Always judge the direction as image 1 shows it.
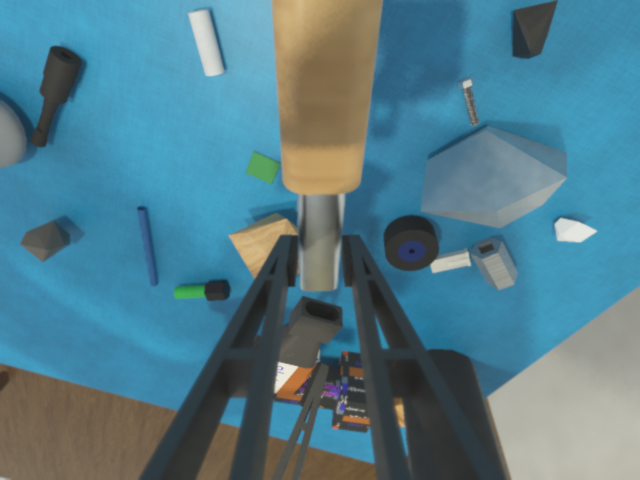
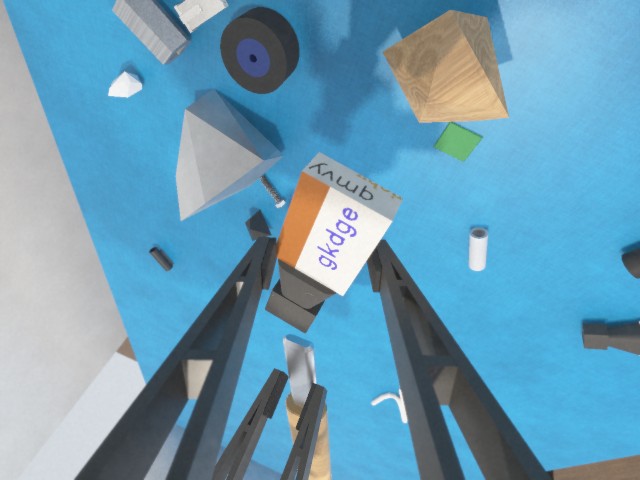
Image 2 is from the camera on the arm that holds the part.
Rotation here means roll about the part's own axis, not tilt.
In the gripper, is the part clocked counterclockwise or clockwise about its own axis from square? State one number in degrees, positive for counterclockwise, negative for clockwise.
23
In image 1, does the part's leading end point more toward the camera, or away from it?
Toward
